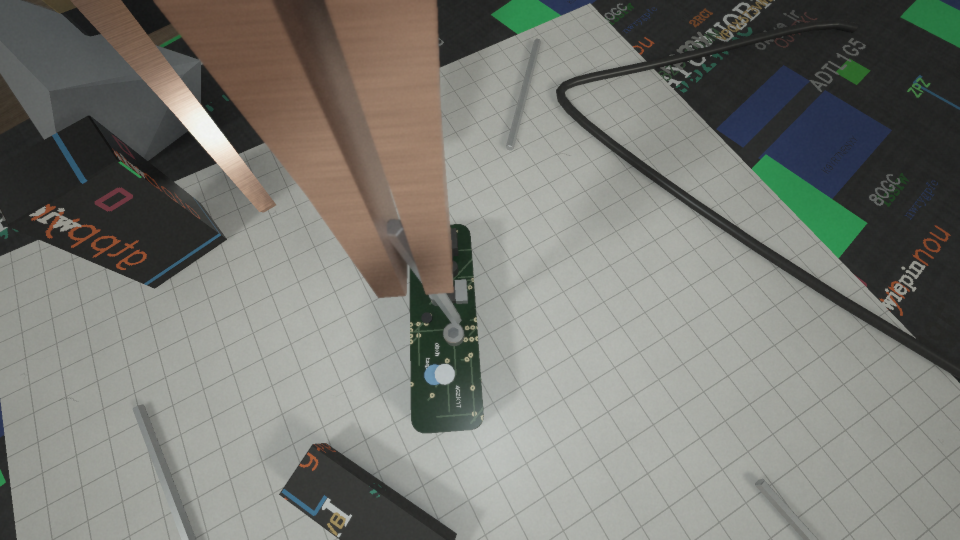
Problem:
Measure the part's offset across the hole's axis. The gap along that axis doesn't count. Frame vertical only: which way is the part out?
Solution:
Toward the top
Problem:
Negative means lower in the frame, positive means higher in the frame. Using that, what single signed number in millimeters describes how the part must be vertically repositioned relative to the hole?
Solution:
-4.9 mm
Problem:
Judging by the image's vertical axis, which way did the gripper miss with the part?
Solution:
Up
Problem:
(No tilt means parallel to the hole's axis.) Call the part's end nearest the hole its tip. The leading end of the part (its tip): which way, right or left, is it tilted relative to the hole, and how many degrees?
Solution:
Right, 5°
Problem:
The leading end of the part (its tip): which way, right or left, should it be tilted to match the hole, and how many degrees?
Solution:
Left, 5°
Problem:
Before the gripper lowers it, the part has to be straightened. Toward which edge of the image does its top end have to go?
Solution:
Right
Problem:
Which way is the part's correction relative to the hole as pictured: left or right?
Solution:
Left
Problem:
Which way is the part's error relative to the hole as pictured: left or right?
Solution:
Right
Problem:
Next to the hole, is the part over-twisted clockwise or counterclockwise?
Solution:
counterclockwise
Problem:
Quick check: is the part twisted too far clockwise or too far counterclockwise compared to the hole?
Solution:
counterclockwise
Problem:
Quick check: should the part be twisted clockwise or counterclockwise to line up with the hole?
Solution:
clockwise
